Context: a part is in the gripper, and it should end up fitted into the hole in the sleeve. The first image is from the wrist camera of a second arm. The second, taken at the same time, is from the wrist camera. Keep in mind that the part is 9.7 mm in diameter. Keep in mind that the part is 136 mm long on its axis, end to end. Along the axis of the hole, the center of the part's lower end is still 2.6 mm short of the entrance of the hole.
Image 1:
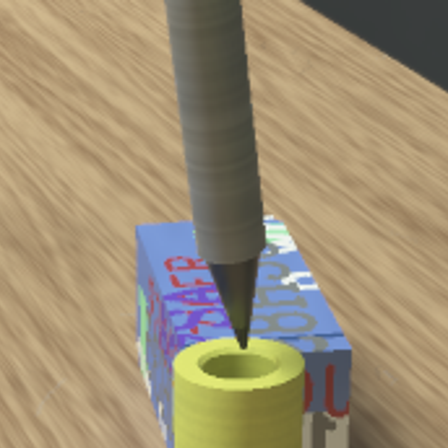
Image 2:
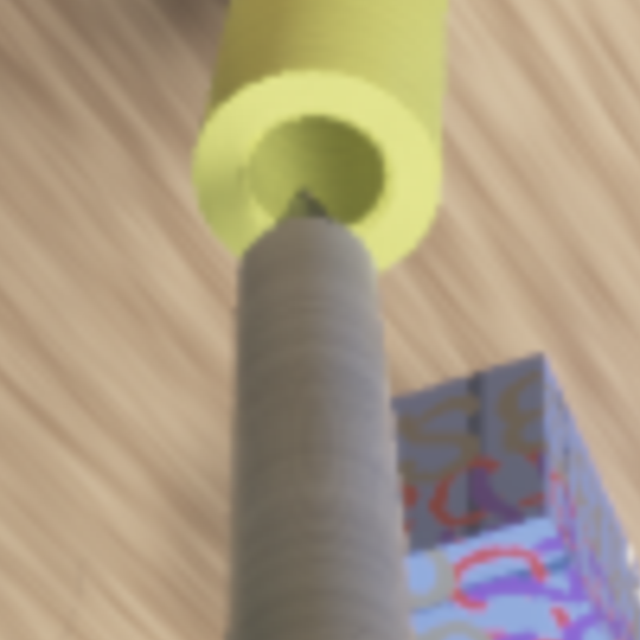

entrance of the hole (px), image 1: (238, 362)
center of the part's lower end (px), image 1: (243, 347)
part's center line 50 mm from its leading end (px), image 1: (203, 11)
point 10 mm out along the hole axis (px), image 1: (240, 297)
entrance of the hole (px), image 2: (315, 180)
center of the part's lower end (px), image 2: (303, 194)
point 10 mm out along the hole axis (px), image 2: (306, 250)
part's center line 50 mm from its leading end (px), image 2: (316, 534)
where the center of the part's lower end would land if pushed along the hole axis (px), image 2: (306, 177)
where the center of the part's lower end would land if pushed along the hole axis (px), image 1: (243, 364)
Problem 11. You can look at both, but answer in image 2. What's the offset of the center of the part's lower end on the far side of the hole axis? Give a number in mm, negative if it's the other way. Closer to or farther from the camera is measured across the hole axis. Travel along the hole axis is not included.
0
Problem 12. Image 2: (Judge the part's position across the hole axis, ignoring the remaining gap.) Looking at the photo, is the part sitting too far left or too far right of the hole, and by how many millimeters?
Too far left, 1 mm
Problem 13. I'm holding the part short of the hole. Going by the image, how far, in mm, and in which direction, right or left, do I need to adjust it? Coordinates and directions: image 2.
1 mm, right
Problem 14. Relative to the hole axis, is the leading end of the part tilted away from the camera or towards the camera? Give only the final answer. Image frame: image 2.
away
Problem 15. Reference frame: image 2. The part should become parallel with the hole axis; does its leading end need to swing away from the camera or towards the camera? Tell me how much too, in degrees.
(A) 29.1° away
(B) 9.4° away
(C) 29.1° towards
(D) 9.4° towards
D
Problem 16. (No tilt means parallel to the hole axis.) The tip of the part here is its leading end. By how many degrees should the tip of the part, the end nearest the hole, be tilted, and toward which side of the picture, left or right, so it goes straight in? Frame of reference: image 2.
3.7° to the right
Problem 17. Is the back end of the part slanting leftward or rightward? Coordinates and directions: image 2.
It slants rightward.
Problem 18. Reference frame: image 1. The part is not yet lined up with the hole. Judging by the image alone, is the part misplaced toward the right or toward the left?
Toward the right
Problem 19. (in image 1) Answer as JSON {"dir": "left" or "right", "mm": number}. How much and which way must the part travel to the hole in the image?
{"dir": "left", "mm": 1}
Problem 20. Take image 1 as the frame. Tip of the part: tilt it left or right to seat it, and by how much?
Left by 6.7°
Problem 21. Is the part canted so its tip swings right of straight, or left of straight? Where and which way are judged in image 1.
Right
